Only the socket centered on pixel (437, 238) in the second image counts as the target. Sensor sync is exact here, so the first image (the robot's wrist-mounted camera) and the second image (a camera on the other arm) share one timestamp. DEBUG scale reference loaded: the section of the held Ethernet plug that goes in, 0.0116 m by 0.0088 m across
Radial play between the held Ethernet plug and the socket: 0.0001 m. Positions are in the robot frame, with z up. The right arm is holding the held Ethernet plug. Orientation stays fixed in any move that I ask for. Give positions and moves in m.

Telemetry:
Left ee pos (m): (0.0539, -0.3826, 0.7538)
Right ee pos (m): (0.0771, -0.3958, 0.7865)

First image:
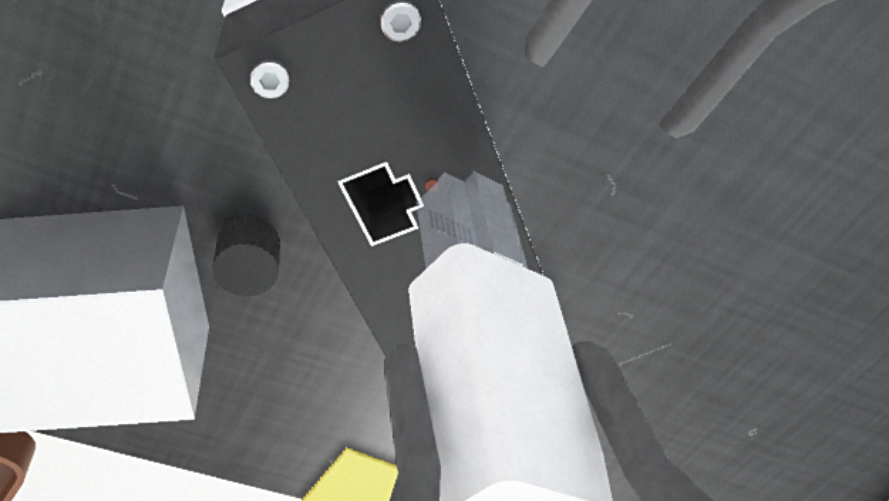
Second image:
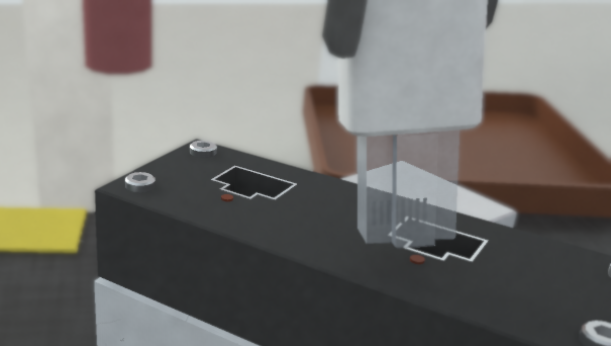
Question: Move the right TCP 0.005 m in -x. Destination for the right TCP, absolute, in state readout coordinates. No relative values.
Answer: (0.0721, -0.3958, 0.7865)
